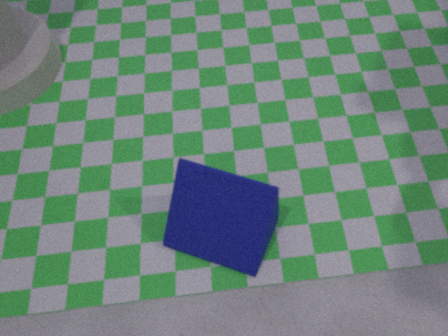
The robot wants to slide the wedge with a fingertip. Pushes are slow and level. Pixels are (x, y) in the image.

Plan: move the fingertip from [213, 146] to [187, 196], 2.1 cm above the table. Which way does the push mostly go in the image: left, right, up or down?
down

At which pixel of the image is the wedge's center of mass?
[223, 214]

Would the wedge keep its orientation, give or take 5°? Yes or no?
No
